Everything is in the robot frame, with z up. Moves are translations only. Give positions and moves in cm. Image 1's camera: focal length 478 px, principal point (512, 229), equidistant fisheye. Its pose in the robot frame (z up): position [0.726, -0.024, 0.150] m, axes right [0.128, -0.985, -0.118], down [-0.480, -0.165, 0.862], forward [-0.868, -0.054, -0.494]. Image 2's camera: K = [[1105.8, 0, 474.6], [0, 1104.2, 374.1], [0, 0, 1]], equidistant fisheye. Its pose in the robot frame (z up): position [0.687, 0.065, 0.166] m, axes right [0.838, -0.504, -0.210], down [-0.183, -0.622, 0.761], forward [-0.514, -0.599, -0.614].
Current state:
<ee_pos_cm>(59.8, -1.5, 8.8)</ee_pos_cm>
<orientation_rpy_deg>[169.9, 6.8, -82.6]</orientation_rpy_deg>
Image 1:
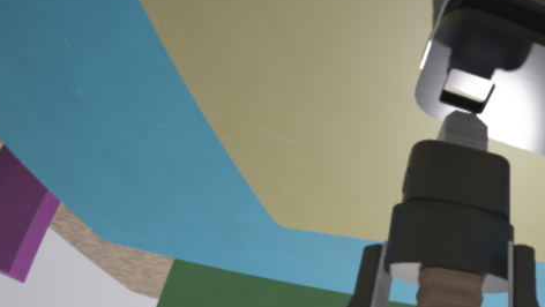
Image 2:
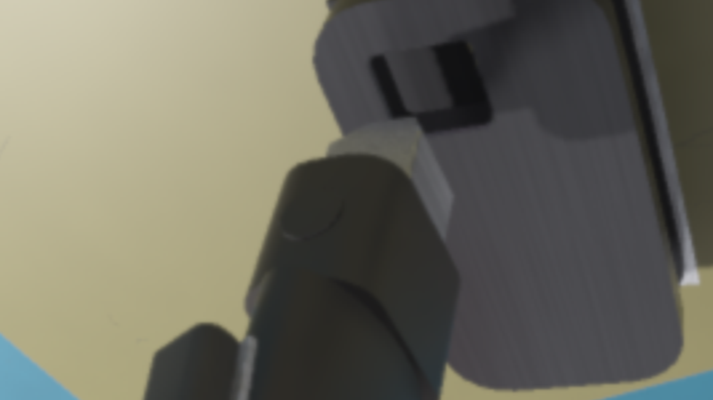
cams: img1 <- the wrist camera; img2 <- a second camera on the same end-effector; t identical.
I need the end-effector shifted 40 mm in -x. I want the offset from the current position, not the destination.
(-4.0, 0.0, 0.0)

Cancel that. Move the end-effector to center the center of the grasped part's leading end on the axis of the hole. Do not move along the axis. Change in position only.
(0.4, 0.0, 0.0)
